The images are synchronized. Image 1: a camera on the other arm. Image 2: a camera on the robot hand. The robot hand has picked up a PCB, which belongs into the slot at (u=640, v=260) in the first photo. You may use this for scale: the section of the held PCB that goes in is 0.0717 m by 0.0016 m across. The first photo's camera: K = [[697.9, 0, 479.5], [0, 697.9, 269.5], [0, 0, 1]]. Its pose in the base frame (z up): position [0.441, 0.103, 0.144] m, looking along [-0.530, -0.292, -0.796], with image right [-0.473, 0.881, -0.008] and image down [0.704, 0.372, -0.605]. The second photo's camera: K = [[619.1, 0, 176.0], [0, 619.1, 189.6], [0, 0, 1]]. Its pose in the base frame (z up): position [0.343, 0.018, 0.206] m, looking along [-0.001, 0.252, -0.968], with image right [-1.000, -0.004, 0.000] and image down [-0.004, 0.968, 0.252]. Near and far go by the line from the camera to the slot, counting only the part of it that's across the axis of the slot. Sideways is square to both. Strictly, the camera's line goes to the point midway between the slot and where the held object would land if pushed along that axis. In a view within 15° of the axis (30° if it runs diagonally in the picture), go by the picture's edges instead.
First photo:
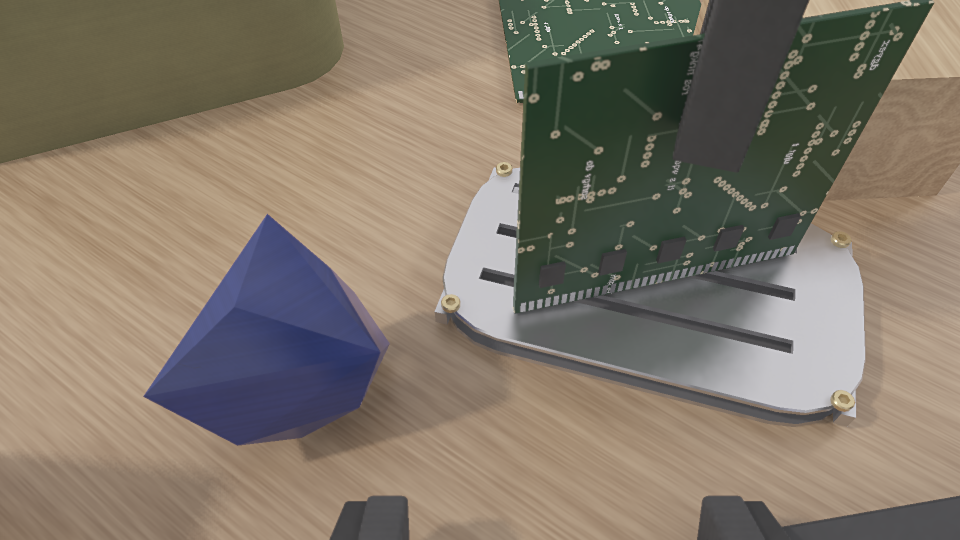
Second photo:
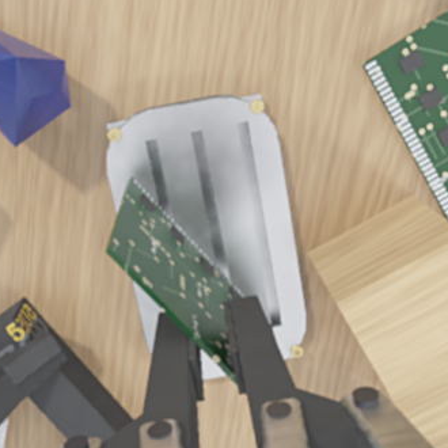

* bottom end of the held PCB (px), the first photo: (656, 281)
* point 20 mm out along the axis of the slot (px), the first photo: (656, 205)
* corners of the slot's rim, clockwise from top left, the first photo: (499, 222), (795, 288), (795, 301), (495, 233)
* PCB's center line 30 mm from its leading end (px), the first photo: (684, 195)
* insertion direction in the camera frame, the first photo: [0.01, 0.61, 0.80]
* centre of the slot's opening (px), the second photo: (216, 237)
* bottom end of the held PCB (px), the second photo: (202, 253)
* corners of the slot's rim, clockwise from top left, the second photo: (190, 132), (202, 129), (240, 333), (229, 335)
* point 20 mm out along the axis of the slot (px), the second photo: (220, 258)
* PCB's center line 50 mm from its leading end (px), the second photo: (209, 321)
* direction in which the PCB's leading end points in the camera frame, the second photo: [0.00, -0.25, 0.97]
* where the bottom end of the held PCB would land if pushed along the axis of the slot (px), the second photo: (202, 253)
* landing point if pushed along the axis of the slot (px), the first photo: (656, 282)

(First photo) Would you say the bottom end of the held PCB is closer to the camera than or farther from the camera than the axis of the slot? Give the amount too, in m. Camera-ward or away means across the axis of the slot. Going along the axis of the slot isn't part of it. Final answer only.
closer, 0.0055 m

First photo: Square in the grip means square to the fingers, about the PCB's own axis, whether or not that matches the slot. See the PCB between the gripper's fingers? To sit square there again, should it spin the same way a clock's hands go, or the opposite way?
It should spin the same way as a clock's hands, by 31°.

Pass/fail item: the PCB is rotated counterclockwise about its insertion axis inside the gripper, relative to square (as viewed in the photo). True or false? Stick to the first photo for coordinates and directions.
True

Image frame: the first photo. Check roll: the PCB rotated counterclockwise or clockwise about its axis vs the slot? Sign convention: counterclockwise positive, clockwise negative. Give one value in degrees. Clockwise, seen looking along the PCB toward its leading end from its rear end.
+31

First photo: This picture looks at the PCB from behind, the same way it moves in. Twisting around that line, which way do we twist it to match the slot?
Clockwise.

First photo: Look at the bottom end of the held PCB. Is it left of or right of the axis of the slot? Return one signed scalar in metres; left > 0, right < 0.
-0.0051

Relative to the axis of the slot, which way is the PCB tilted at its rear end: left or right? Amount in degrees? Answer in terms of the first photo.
0 degrees

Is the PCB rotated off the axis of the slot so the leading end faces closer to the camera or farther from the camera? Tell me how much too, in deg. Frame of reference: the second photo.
0 degrees
